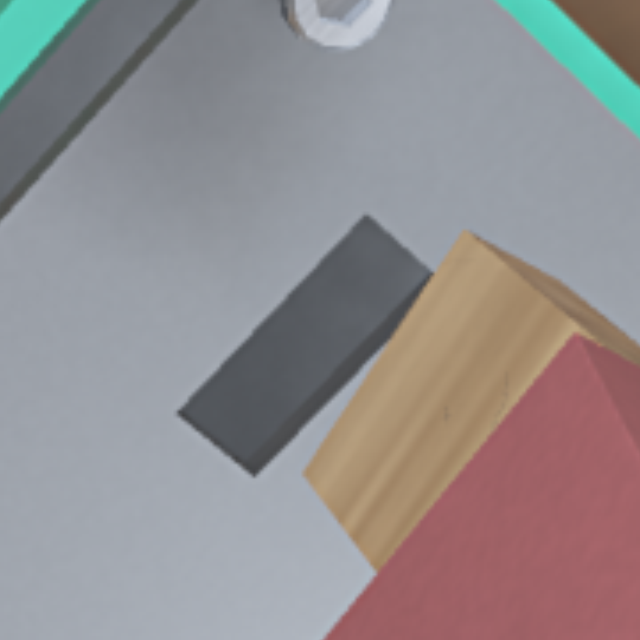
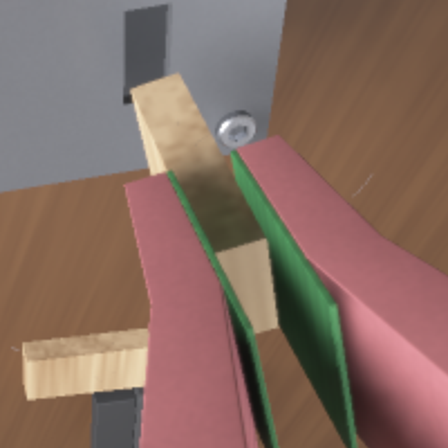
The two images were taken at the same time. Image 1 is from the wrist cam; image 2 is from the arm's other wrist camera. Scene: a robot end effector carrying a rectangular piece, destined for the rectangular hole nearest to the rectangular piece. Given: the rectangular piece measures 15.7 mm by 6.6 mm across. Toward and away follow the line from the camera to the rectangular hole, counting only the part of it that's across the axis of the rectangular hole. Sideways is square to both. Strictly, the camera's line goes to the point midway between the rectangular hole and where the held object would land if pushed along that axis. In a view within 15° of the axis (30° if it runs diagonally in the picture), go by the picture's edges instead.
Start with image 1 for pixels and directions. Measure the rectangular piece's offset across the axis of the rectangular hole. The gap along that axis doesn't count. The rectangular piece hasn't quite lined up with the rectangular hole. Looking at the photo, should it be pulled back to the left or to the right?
It should be pulled back to the left.
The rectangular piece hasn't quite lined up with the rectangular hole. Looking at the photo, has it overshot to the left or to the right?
It has overshot to the right.
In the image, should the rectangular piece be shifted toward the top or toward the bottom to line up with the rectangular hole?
Toward the bottom
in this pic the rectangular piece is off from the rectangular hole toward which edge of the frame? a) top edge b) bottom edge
a
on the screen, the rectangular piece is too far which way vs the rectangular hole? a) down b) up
b
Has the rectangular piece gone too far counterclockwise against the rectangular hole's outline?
Yes
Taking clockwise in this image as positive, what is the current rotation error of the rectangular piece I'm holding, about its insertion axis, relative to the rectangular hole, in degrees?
-12°
